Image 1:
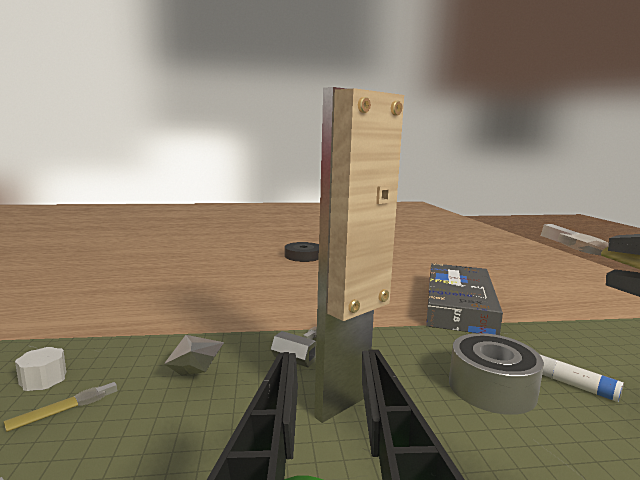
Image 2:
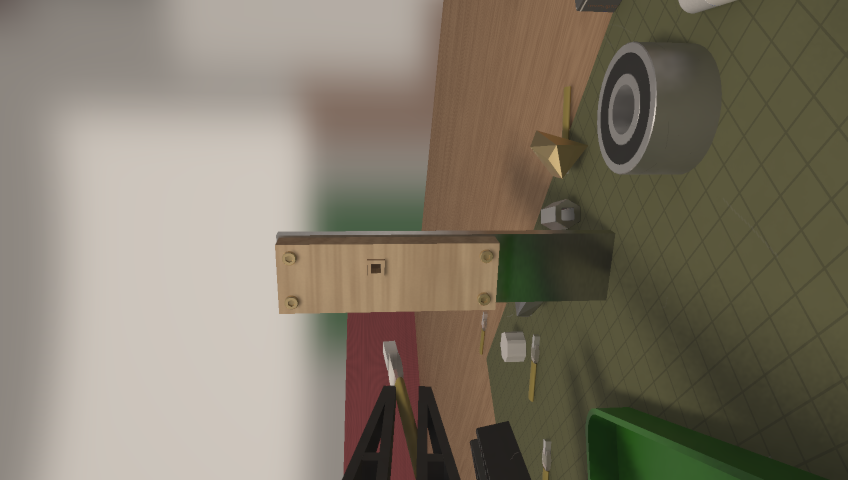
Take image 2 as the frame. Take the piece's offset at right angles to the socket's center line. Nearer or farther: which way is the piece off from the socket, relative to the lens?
Farther
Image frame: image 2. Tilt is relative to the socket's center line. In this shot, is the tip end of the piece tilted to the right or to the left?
It's tilted to the left.
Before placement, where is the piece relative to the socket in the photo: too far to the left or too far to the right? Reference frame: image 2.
It's too far to the right.
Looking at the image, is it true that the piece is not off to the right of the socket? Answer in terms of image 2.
No
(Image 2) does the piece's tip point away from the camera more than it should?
no
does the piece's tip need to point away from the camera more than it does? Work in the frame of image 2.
yes
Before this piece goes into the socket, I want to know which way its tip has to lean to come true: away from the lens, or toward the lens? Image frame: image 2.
Away from the lens
